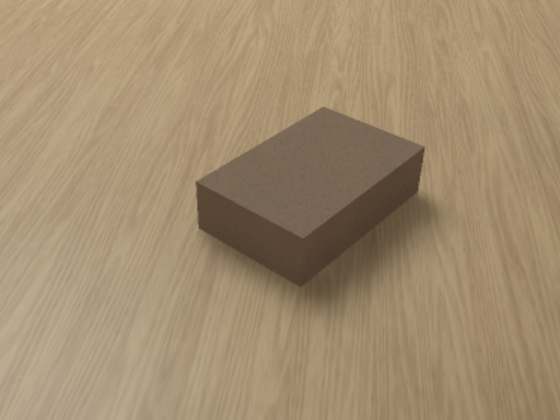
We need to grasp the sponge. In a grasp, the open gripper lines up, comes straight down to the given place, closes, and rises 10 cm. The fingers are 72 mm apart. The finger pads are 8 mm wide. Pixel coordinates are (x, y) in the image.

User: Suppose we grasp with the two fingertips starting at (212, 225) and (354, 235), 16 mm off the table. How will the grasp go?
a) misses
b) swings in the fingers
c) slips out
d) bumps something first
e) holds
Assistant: c
